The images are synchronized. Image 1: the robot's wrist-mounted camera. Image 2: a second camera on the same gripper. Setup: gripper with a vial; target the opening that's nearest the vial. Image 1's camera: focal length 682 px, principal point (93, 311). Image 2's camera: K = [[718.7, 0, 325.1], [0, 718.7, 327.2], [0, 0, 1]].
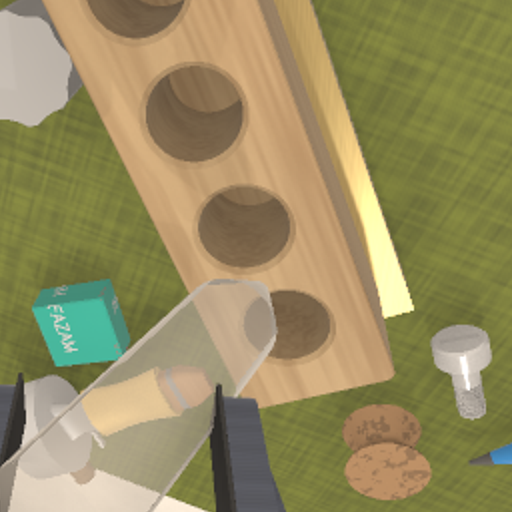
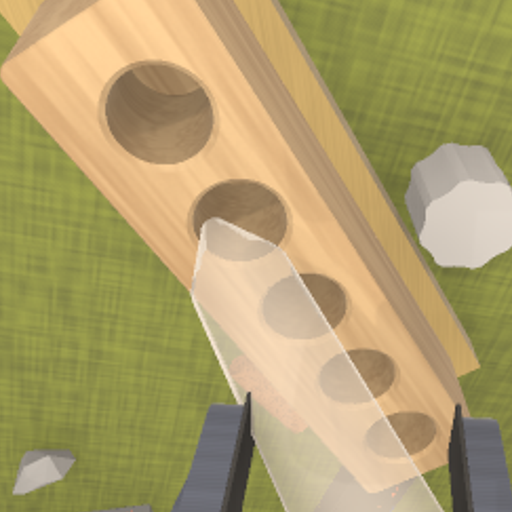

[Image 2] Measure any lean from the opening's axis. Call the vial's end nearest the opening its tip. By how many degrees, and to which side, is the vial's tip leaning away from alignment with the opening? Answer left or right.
18.4 degrees, left
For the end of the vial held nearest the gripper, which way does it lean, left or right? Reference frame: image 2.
right
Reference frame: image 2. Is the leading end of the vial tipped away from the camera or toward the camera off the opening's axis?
toward
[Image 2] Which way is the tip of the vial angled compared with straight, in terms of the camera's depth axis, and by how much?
Toward the camera, 4.4°
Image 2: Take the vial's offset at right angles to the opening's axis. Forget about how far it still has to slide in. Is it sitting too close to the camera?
Yes
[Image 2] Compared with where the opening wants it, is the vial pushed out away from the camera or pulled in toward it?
Pulled in
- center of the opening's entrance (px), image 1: (243, 231)
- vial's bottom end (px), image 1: (258, 291)
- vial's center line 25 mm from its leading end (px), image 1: (213, 341)
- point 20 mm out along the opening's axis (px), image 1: (237, 276)
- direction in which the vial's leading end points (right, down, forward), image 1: [0.52, -0.40, 0.76]
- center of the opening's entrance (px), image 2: (240, 226)
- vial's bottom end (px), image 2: (213, 227)
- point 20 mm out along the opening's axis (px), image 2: (241, 282)
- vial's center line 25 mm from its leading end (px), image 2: (258, 313)
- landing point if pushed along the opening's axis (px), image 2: (214, 195)
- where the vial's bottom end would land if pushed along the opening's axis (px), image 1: (260, 263)
